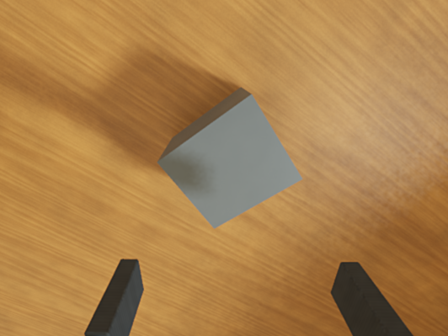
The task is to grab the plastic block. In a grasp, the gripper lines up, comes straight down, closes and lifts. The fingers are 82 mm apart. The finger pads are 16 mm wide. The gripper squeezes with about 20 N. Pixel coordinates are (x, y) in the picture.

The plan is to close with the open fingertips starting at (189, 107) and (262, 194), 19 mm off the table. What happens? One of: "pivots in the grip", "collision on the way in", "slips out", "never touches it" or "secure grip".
secure grip
